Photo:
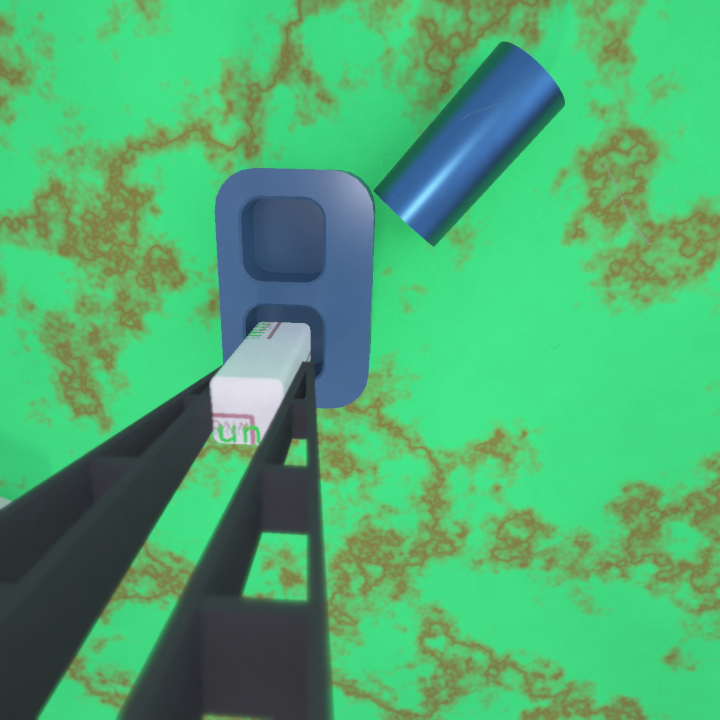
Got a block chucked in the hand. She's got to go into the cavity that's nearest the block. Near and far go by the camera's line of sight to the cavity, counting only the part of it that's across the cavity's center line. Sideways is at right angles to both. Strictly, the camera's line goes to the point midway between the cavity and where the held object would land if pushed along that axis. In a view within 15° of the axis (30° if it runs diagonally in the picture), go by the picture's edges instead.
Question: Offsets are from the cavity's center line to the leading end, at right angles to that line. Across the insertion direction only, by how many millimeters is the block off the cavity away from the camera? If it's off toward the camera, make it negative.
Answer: +0.8 mm
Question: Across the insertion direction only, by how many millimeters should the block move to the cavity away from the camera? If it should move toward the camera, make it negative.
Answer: -0.8 mm
